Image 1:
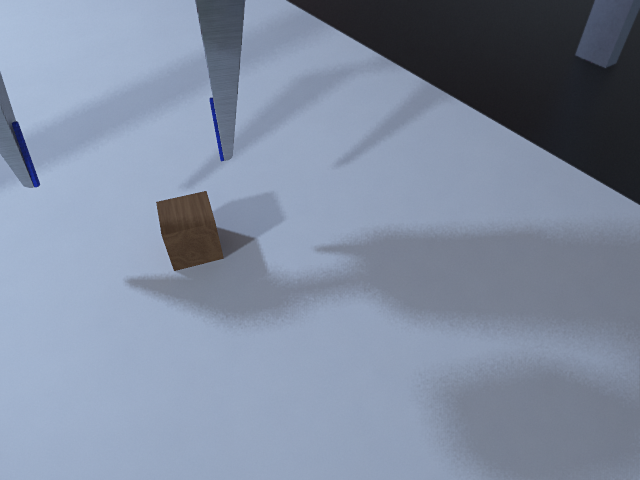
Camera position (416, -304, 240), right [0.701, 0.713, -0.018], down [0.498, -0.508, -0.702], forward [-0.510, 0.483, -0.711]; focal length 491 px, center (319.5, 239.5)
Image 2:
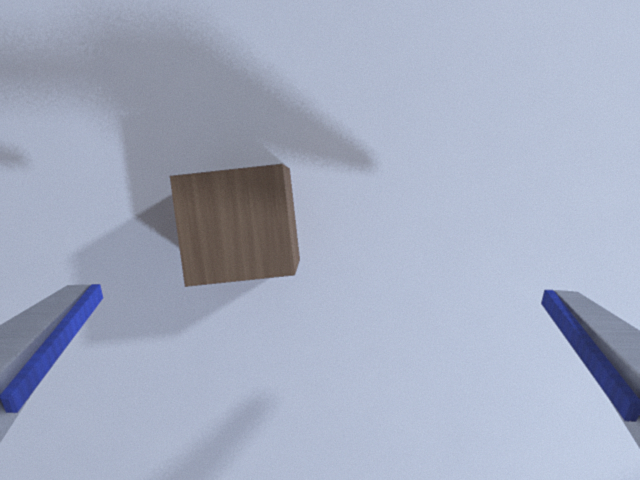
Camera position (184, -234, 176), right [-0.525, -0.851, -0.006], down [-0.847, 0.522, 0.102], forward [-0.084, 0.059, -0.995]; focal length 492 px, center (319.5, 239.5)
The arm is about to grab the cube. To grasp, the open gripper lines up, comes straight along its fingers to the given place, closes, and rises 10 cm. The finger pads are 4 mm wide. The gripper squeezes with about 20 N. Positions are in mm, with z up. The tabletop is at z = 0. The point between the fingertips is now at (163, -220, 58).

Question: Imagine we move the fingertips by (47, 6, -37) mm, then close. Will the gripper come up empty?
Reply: Yes
